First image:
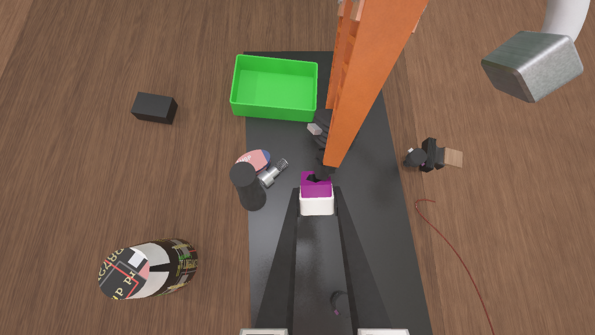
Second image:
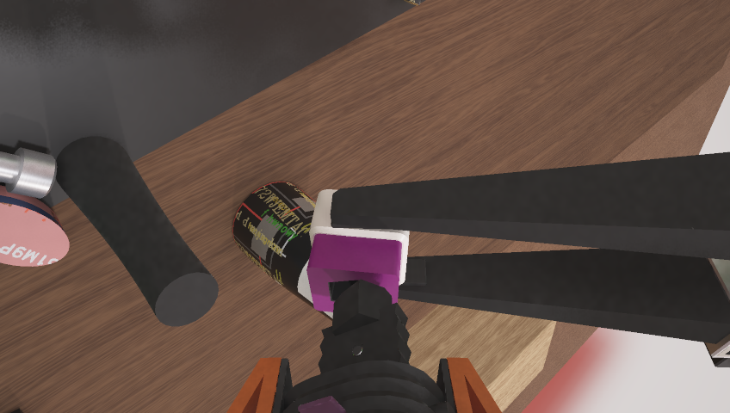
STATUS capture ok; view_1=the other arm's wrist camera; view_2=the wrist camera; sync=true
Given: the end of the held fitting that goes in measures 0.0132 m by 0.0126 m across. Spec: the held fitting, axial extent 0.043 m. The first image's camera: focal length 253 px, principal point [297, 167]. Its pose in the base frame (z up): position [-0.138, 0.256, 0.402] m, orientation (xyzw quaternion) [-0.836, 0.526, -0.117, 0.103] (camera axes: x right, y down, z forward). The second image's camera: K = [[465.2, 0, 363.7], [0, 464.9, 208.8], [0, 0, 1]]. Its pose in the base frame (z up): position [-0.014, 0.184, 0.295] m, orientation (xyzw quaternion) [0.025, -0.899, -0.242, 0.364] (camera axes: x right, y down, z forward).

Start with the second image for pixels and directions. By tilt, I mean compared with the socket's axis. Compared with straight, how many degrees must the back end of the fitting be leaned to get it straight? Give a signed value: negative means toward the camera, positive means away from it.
+15°

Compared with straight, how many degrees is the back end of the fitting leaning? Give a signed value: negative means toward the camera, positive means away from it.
-15°

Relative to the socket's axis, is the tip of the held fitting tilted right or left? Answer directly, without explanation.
left

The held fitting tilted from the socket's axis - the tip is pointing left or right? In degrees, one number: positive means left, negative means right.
5
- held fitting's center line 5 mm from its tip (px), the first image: [323, 170]

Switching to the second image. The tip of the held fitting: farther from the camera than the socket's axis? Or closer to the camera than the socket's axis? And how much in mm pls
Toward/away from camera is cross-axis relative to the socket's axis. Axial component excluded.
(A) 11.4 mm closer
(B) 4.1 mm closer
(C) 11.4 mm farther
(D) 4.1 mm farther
B
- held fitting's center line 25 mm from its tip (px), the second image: [364, 391]
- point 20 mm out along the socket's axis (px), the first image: [314, 150]
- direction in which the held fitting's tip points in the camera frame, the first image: [-0.18, 0.83, 0.53]

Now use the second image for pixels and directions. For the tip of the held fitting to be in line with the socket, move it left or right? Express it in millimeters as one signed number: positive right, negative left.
-2.5

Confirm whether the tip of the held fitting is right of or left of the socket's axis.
right
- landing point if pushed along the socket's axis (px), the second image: [365, 287]

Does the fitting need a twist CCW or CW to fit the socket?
It needs a 28° twist CW.

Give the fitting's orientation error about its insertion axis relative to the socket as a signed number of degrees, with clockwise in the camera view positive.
-28°
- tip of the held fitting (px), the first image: [321, 176]
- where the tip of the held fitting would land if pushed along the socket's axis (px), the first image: [321, 179]
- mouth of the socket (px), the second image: [353, 294]
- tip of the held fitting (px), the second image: [364, 295]
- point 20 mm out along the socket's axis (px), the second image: [341, 375]
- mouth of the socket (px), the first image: [315, 177]

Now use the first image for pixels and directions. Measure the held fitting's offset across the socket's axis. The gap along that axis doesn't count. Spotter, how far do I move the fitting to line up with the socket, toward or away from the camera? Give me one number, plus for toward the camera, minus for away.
-2.8 mm

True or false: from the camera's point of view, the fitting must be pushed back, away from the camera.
True
